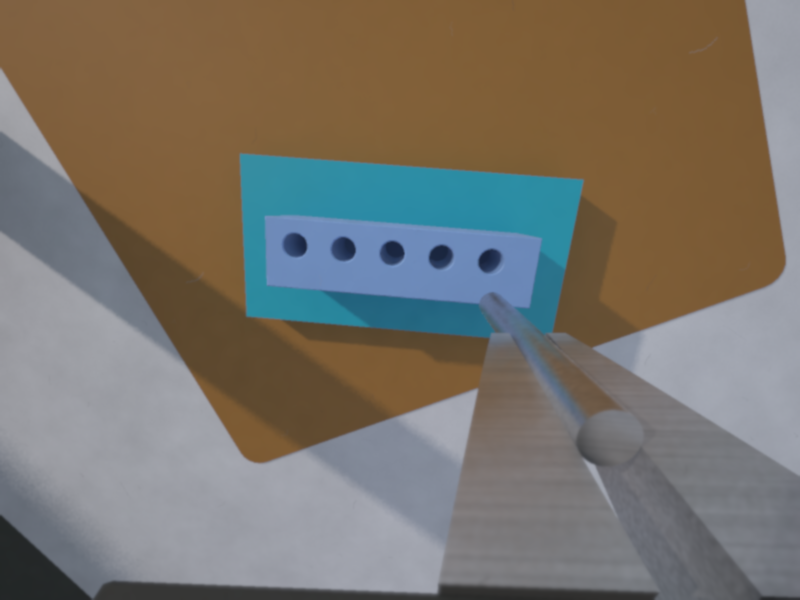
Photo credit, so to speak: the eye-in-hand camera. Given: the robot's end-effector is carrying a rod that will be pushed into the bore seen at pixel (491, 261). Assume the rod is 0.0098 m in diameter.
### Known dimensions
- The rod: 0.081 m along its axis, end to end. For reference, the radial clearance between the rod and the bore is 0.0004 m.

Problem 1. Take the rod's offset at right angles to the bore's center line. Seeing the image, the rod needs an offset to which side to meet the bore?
The right

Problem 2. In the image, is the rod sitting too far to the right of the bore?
No

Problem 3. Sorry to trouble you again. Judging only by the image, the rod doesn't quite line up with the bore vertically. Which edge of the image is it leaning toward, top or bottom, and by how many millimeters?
Bottom, 14 mm

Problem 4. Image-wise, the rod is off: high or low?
Low
